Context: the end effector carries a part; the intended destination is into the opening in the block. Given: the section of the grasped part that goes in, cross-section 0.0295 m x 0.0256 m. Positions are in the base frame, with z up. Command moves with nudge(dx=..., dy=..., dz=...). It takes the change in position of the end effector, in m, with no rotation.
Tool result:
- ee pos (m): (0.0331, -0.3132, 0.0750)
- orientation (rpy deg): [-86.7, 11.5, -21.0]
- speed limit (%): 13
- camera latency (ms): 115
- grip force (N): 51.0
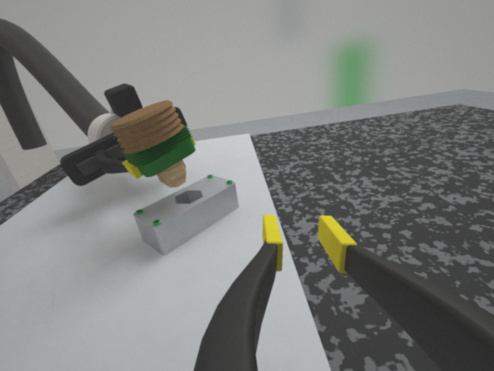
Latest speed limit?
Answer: 13%
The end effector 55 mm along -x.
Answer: nudge(dx=-0.0550, dy=0.0000, dz=0.0000)
